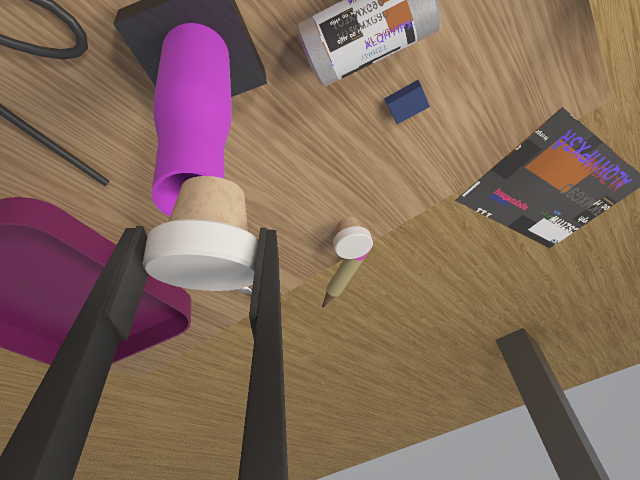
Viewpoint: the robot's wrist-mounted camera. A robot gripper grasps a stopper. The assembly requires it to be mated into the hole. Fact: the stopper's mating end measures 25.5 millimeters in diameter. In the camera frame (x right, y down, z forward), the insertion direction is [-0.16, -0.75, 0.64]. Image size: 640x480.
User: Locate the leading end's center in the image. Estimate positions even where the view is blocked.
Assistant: x=213, y=192
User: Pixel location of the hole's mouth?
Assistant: x=189, y=196
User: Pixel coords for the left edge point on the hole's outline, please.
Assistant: x=155, y=195
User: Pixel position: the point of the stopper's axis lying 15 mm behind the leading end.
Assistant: x=208, y=232
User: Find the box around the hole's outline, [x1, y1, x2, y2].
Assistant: [155, 172, 221, 218]
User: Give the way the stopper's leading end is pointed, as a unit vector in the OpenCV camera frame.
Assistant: [0.01, -0.91, 0.40]
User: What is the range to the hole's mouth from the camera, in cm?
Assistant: 18.9 cm
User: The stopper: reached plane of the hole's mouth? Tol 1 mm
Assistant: no
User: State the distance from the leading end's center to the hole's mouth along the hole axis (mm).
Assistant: 25.4
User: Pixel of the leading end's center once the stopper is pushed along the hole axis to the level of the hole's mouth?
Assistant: x=213, y=146
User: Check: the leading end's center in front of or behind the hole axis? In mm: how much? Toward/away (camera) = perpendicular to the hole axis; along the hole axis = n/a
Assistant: 26.7 mm in front
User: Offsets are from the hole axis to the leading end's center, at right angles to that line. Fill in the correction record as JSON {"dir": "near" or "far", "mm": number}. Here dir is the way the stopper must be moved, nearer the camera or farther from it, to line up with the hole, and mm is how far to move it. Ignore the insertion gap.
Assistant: {"dir": "far", "mm": 26.7}
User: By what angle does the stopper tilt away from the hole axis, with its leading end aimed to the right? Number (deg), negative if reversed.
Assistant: 5
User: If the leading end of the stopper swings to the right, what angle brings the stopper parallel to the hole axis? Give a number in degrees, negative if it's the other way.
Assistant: -5
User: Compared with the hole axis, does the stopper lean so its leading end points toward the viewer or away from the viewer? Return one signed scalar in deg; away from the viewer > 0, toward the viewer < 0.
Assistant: -18
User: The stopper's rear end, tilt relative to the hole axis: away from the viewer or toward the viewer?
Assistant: away
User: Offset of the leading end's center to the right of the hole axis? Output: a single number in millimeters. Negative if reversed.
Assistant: 8.6
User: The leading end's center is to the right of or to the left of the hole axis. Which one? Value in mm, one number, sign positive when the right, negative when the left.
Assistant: 8.6
